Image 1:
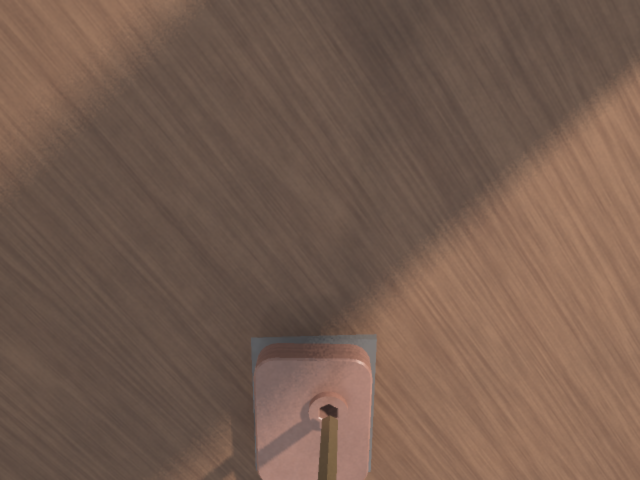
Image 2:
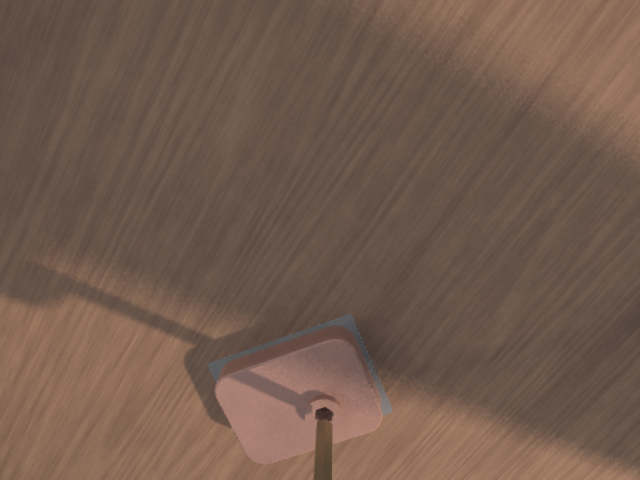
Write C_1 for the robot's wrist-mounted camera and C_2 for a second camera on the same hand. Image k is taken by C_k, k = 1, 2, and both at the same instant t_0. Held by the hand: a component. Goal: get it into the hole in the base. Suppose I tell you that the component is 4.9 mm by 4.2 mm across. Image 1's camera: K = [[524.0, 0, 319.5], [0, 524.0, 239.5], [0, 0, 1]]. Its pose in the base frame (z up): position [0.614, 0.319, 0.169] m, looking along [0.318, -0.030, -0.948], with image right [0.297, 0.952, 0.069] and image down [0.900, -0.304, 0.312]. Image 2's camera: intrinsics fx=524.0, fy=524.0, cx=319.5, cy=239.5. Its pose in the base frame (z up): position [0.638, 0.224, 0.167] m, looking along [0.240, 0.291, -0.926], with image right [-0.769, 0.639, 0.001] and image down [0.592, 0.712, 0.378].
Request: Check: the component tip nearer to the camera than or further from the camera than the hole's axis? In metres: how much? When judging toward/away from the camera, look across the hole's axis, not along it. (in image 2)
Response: further, 0.0003 m

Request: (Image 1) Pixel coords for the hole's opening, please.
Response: [328, 413]

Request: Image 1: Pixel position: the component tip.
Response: [329, 422]

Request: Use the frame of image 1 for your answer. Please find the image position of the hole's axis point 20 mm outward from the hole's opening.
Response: [328, 466]

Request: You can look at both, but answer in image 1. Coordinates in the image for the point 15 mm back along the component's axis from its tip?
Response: [328, 462]

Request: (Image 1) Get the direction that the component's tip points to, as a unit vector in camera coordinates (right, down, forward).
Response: [0.05, -0.30, 0.95]

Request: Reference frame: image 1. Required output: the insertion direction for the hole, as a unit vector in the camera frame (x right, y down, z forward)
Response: [0.01, -0.31, 0.95]

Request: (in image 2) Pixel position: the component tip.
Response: [324, 425]

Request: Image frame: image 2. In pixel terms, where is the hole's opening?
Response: [323, 415]

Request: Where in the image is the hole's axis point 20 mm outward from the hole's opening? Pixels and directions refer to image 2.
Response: [321, 466]

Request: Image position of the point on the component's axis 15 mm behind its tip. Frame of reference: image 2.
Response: [322, 463]

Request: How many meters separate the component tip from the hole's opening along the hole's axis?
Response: 0.0039 m

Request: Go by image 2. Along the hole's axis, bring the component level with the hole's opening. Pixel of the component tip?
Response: [324, 416]

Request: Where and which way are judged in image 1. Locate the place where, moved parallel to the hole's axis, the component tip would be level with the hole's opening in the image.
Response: [329, 413]
